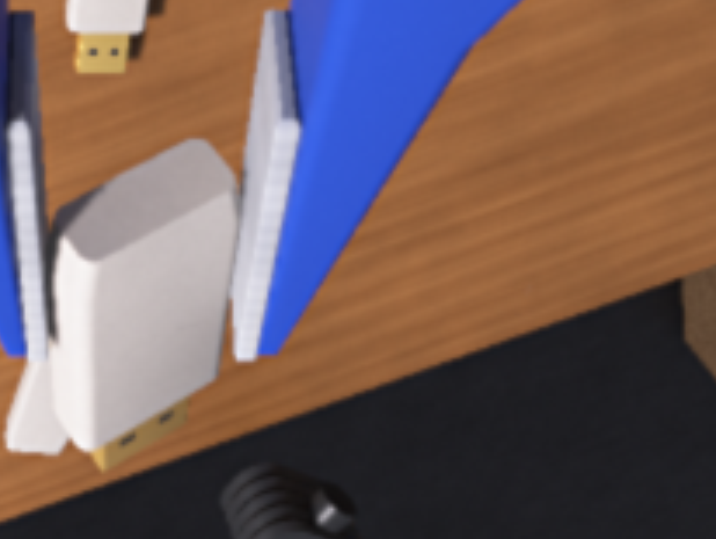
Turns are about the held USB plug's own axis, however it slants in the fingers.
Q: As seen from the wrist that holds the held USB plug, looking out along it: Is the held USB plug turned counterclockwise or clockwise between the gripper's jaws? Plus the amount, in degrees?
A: Counterclockwise, 32°
